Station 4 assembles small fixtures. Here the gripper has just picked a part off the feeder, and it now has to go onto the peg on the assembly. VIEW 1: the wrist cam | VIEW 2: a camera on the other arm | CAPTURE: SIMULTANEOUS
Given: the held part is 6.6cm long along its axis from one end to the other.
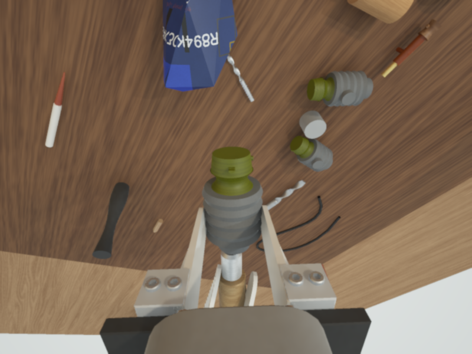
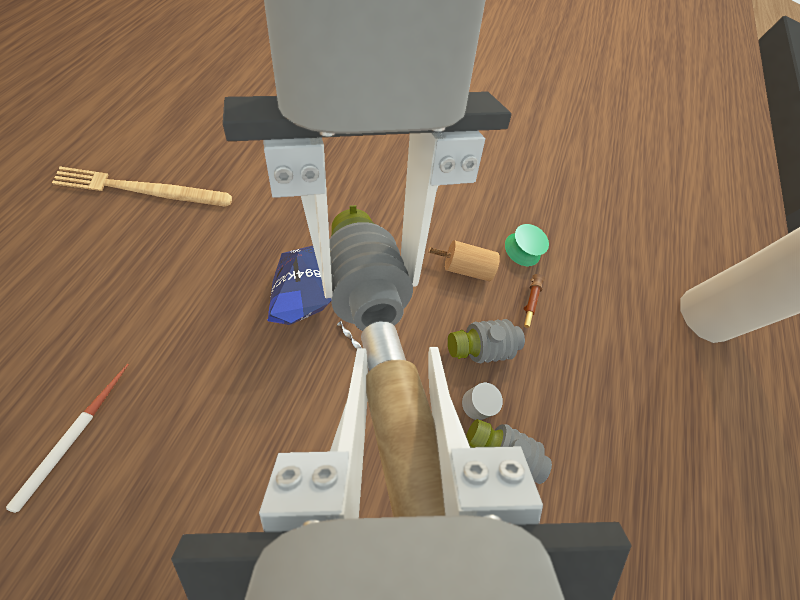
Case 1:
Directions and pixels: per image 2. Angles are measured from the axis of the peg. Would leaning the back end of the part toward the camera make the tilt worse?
Yes
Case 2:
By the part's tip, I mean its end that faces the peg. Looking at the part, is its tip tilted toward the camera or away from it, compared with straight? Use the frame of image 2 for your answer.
away
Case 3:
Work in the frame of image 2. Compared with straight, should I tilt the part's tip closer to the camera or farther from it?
Closer to the camera.
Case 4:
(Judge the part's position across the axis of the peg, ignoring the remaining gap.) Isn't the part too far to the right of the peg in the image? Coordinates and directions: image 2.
Yes
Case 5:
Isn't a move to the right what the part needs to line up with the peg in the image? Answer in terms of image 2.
No
